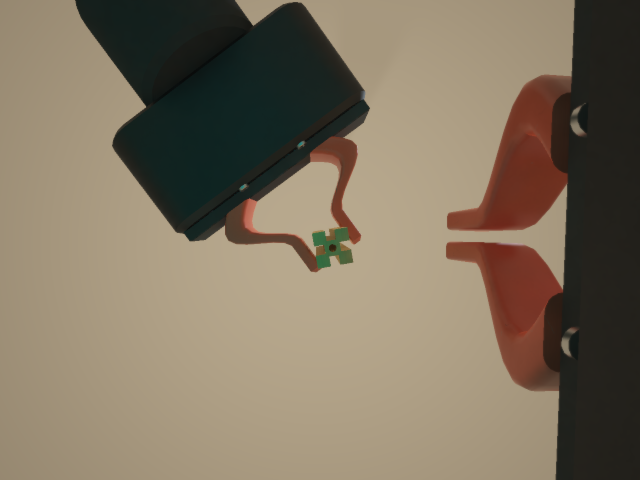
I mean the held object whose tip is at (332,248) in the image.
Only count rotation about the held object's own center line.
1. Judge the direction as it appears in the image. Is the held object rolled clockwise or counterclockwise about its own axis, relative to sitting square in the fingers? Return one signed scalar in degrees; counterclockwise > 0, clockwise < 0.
-26.1
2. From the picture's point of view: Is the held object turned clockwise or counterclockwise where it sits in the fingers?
Clockwise
